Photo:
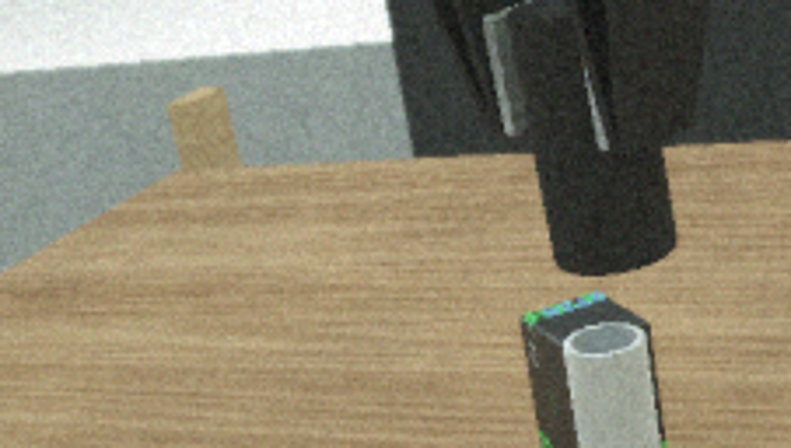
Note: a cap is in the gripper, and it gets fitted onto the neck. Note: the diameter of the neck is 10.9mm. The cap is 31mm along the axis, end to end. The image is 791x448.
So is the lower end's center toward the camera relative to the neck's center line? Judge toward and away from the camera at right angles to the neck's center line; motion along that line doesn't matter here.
Yes
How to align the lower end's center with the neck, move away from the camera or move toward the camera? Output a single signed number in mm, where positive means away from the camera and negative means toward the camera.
6.0
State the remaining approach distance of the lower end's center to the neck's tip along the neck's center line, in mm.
14.0 mm
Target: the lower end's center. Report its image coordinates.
(616, 252)
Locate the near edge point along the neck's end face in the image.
(606, 356)
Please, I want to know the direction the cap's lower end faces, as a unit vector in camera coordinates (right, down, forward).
[0.19, 0.92, 0.34]
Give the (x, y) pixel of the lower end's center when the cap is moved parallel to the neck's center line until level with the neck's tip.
(631, 354)
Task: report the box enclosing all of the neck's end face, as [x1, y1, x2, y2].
[563, 322, 645, 357]
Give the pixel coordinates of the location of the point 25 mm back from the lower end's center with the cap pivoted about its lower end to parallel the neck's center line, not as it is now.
(588, 55)
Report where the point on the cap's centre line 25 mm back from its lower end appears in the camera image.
(580, 56)
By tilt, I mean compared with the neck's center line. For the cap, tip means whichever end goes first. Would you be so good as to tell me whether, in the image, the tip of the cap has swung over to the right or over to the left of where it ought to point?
It has swung 2° over to the right.
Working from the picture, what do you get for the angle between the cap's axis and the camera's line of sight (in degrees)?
70°
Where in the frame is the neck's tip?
(603, 339)
